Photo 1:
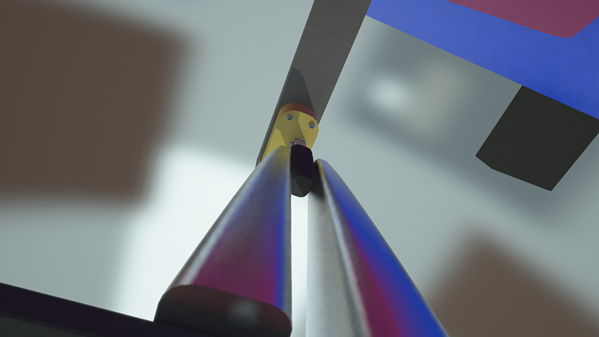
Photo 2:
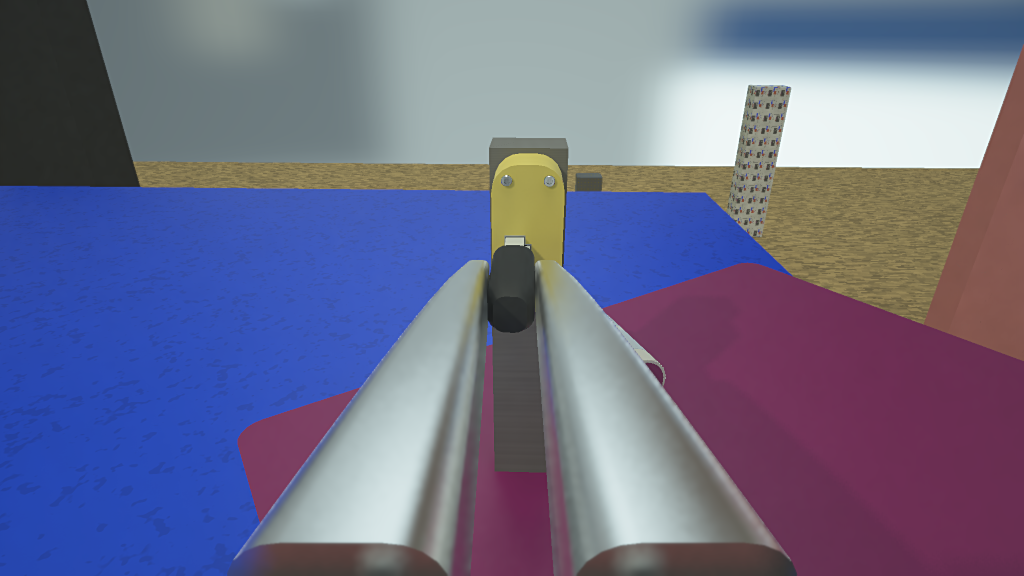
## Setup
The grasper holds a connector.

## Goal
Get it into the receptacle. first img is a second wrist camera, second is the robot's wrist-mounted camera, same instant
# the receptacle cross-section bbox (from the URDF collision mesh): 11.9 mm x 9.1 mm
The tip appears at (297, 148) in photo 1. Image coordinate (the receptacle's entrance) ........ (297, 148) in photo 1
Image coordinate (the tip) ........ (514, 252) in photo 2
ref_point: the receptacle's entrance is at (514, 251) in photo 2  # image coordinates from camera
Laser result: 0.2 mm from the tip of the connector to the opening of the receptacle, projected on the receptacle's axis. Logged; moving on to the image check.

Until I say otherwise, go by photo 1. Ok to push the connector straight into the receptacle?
Yes. It's lined up and straight, so push it straight in.

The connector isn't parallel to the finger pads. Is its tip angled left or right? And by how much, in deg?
left, 2°
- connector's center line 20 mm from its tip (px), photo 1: (298, 161)
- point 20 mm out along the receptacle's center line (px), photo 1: (298, 161)
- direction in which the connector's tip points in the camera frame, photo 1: [-0.03, -0.43, 0.90]
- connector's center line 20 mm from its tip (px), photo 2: (513, 273)
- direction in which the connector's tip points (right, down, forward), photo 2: [0.03, -0.42, 0.91]
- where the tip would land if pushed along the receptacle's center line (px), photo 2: (514, 251)
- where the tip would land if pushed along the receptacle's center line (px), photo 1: (297, 148)

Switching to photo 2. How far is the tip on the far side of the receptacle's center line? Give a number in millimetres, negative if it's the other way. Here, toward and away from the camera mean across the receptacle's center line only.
0.1
